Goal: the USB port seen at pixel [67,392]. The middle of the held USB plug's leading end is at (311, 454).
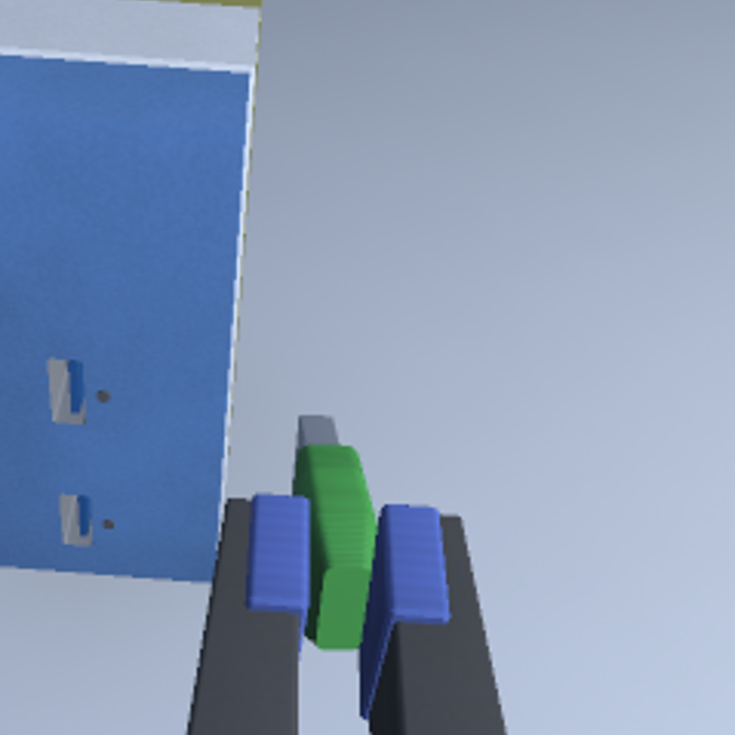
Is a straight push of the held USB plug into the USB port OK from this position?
Not yet. Swing the held USB plug's back end 3° to the left and 15° further from the camera, pivoting on its tip. Move the held USB plug 35 mm to the left and 8 mm further from the camera. Then guide it straight in.
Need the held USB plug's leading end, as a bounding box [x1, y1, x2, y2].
[291, 414, 333, 492]
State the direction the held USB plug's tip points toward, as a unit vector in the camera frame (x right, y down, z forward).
[-0.03, -0.51, 0.86]
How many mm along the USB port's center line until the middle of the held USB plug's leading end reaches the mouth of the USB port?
14 mm
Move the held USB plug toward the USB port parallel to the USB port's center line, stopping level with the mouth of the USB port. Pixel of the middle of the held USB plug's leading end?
(312, 383)
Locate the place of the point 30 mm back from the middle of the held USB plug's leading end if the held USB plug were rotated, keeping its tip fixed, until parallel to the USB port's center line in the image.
(310, 639)
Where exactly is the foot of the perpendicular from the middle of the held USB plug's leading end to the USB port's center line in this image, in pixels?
(50, 462)
